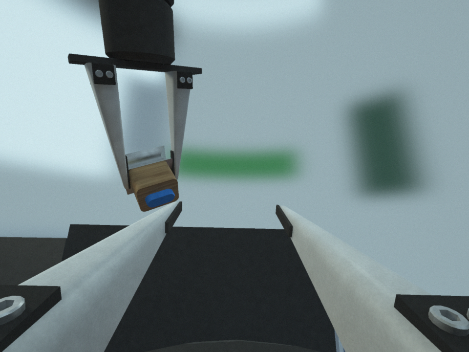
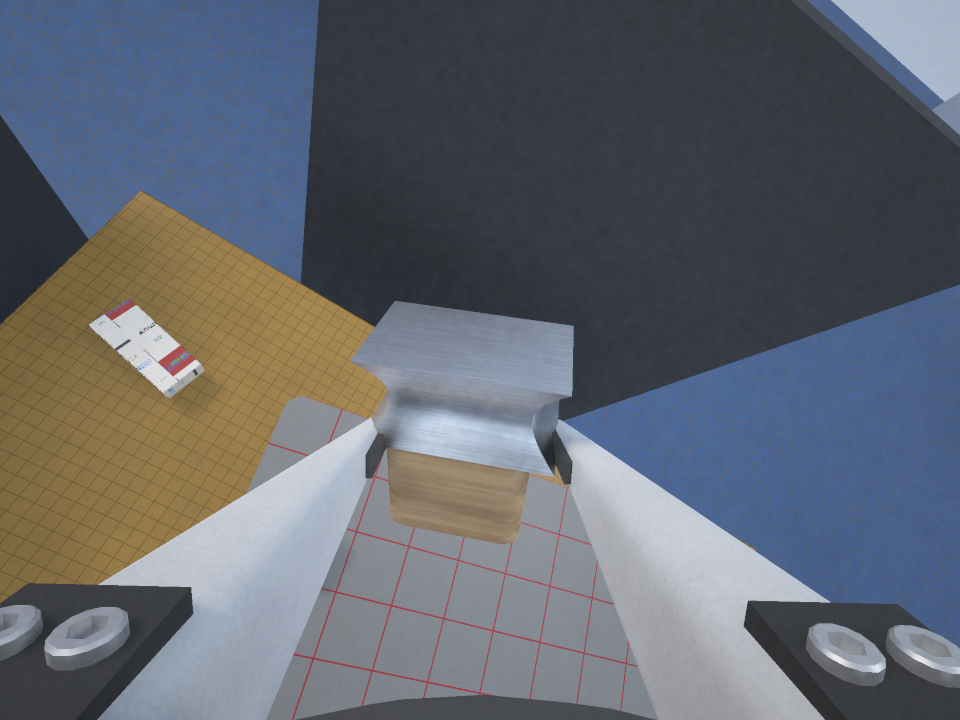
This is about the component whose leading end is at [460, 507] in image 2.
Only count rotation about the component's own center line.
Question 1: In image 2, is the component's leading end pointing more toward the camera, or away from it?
away
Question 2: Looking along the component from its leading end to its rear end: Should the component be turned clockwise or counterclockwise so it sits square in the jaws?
clockwise
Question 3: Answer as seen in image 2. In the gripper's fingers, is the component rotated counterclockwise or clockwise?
clockwise
